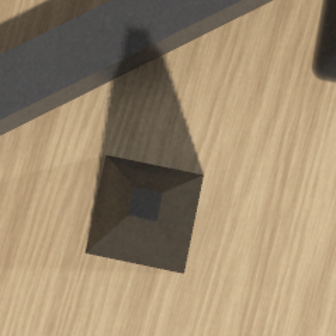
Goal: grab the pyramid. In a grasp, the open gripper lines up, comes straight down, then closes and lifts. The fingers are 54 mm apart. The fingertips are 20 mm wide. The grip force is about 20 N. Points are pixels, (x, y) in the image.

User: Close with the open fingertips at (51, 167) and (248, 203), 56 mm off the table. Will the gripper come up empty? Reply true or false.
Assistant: false
